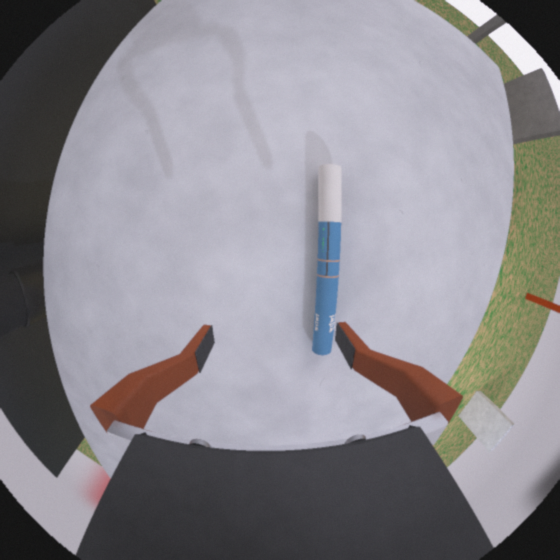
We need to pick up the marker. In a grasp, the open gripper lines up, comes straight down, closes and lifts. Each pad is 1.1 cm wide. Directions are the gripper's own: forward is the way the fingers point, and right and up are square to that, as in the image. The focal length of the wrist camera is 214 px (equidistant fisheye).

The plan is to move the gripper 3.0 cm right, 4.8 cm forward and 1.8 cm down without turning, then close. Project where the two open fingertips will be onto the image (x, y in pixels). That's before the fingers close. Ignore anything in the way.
(269, 326) and (352, 322)

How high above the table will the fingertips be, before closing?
0.5 cm

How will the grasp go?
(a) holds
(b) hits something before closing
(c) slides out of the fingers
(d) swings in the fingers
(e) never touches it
a
